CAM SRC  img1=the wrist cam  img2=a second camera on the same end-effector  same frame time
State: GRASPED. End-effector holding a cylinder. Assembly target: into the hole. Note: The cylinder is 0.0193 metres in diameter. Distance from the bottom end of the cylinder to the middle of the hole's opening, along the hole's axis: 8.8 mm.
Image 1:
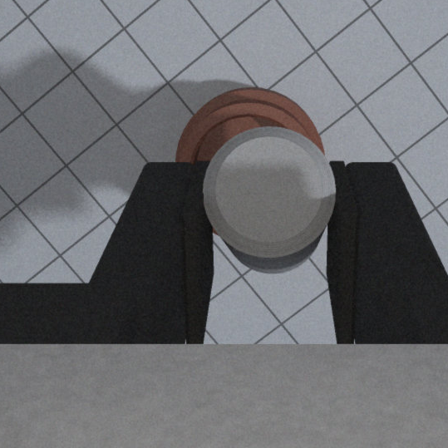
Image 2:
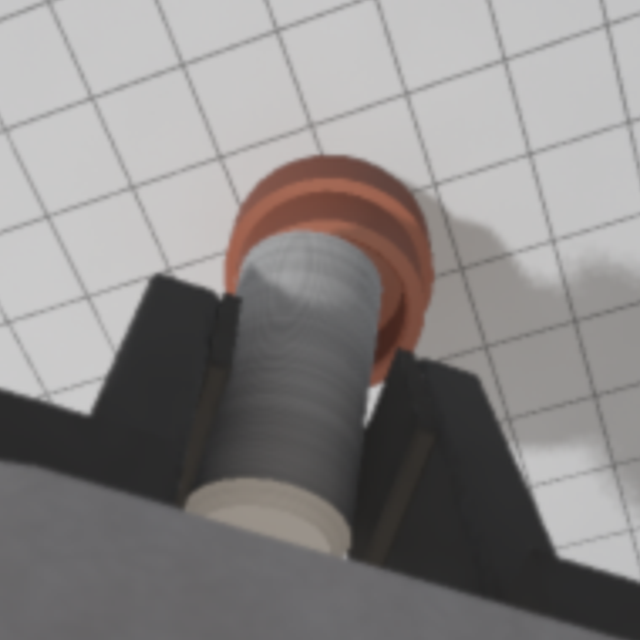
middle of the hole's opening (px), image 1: [249, 174]
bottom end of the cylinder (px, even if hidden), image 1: [272, 225]
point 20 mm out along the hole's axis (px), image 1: [246, 191]
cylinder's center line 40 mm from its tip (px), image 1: [269, 193]
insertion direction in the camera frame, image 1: [0.00, -0.20, 0.98]
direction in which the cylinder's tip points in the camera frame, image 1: [0.02, 0.14, 0.99]
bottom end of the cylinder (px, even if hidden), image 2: [312, 275]
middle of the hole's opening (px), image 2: [326, 312]
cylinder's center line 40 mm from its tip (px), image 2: [267, 516]
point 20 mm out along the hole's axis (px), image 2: [322, 379]
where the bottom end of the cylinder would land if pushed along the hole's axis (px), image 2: [314, 250]
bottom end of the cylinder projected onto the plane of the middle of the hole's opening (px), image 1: [272, 216]
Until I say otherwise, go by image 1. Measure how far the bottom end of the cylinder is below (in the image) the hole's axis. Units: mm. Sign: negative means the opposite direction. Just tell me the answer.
9
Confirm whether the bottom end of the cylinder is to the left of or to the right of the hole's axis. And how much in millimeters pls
right, 5 mm
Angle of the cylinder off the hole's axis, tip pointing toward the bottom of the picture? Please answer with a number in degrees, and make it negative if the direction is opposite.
19
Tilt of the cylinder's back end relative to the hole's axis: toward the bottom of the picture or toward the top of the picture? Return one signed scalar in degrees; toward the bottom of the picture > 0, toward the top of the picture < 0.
-19
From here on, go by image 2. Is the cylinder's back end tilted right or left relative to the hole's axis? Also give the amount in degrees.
left, 4 deg
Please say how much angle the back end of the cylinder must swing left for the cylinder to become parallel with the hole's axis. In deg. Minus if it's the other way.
-4
